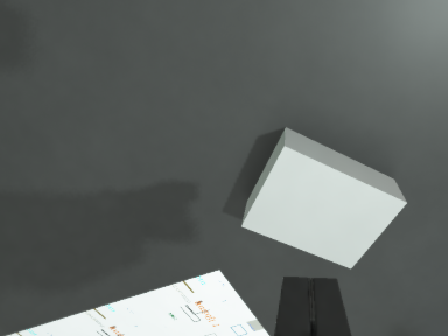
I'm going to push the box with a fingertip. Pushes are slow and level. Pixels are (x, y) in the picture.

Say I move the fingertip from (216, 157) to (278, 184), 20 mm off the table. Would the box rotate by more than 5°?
No
